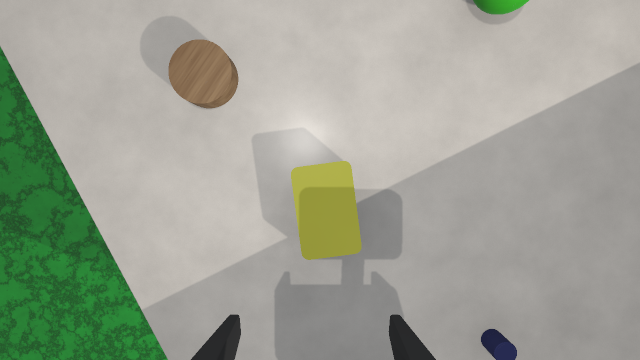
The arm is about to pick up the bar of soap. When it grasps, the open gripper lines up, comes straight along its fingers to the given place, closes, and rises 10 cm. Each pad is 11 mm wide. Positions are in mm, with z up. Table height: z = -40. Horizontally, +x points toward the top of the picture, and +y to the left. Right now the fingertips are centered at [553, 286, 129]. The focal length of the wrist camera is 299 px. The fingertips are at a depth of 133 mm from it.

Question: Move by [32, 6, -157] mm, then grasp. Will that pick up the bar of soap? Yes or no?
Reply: No

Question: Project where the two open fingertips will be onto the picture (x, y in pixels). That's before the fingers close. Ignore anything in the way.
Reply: [276, 206] and [345, 206]

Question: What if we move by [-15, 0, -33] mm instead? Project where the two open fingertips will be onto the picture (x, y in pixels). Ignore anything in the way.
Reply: [256, 318] and [375, 318]

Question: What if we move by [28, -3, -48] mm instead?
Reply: [265, 236] and [376, 236]

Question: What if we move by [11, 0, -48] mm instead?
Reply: [260, 264] and [370, 264]

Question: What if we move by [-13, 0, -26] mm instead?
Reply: [253, 322] and [377, 322]

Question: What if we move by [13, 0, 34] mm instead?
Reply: [212, 337] and [413, 337]

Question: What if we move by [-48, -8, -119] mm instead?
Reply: [288, 306] and [365, 306]

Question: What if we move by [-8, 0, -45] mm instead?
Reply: [260, 298] and [371, 298]

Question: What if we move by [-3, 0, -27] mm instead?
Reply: [253, 303] and [377, 303]
